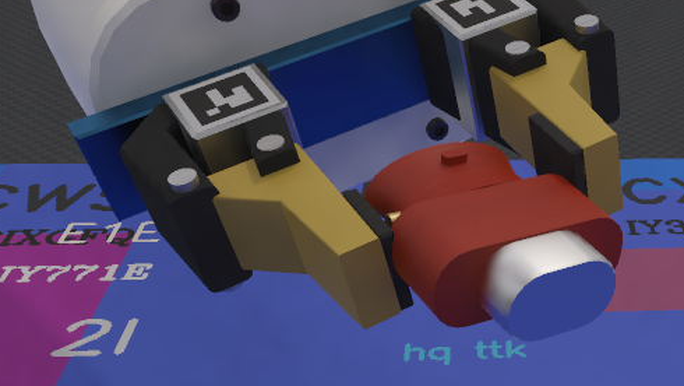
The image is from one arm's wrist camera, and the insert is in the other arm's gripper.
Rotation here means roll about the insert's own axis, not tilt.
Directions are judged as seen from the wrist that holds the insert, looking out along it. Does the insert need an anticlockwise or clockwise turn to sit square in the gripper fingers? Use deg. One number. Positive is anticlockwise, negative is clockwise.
-13
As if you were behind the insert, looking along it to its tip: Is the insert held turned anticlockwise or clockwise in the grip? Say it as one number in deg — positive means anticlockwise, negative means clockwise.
13
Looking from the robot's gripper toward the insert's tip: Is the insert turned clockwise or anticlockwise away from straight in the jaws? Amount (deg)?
Anticlockwise, 13°
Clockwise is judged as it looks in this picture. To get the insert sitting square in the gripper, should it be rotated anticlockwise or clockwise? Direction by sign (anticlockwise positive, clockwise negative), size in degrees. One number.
13
